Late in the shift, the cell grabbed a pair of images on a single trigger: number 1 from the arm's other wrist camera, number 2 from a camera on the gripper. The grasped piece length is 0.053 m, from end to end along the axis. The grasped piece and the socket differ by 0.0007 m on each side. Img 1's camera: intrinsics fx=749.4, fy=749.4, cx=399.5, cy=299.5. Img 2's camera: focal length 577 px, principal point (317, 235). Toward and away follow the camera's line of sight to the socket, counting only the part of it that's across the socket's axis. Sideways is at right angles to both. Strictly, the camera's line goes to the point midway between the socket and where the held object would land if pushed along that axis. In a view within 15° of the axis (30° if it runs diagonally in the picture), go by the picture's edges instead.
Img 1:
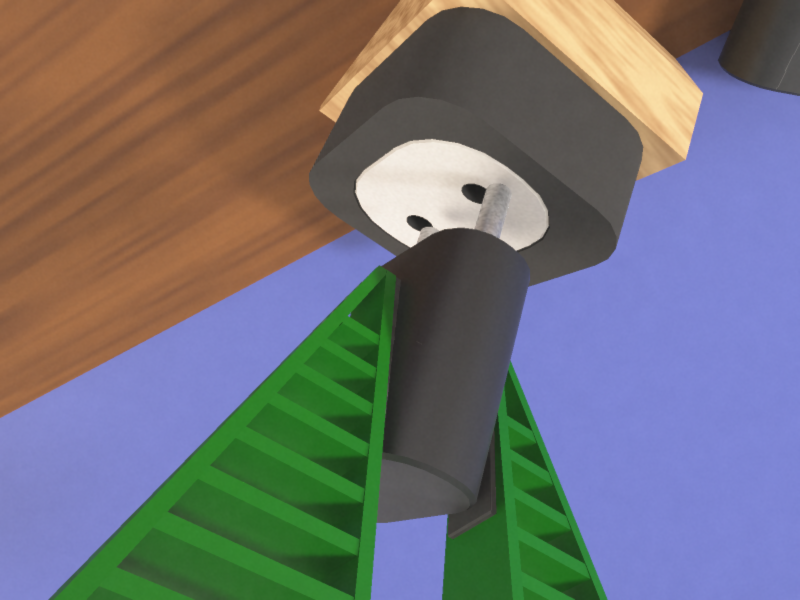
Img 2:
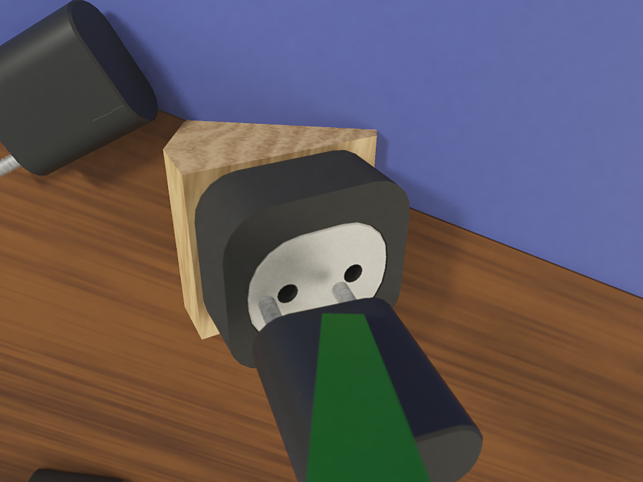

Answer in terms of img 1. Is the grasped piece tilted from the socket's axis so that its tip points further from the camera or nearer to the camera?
Further

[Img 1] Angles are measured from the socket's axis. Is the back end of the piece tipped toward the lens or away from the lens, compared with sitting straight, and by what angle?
Toward the lens, 8°

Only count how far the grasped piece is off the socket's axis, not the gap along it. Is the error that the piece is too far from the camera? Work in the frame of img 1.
No

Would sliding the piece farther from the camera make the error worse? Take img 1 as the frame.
No

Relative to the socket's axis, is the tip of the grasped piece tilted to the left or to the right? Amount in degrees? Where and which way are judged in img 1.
Left, 3 deg

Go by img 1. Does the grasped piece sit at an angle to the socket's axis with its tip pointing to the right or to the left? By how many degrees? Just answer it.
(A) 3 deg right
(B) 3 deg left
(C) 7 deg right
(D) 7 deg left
B

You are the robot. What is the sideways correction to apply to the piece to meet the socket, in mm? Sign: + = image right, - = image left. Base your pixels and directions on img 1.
-3.2 mm
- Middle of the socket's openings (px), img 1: (446, 209)
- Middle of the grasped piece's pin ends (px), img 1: (464, 212)
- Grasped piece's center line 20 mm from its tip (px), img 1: (435, 303)
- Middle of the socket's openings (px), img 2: (321, 283)
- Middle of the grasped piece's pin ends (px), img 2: (303, 294)
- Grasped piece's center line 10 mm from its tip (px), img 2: (316, 320)
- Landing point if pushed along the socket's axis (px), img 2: (298, 288)
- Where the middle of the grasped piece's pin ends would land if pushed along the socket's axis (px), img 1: (469, 200)

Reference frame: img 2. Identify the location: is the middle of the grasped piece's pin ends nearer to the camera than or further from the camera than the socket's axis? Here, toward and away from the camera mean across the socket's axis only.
Nearer

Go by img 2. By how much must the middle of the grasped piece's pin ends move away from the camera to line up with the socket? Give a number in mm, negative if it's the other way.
3.9
